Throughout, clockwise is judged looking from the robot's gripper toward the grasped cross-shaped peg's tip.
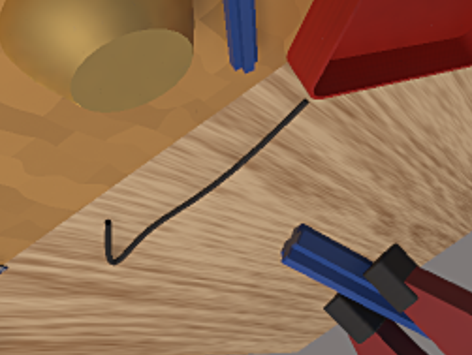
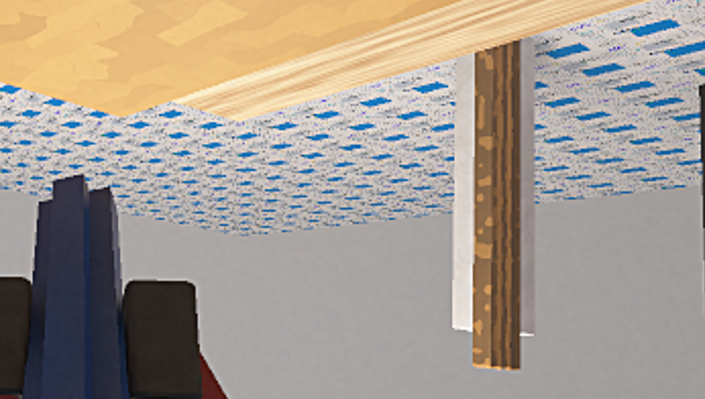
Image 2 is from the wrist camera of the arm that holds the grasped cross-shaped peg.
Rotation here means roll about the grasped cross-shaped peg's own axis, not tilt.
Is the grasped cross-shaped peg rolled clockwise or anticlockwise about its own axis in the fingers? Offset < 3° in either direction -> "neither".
anticlockwise

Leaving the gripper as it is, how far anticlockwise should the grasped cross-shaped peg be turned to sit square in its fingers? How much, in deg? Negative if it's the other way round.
-17
